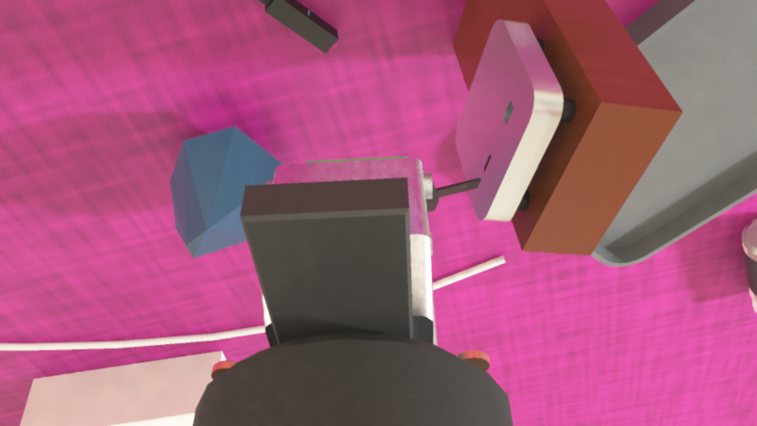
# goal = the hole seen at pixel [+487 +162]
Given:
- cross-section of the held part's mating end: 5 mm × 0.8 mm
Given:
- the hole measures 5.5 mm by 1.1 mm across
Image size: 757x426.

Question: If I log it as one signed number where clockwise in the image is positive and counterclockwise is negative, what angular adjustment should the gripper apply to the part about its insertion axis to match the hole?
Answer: -23.2°
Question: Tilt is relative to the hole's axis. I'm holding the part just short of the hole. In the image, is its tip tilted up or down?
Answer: Up
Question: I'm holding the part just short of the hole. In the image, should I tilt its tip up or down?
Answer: Down
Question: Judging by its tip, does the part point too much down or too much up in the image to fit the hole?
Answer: up
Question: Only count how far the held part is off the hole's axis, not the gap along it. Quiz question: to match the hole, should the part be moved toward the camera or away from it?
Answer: Away from it
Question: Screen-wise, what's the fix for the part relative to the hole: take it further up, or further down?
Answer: Take it further up on the screen.
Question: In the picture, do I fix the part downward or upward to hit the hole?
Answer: Fix it upward in the picture.
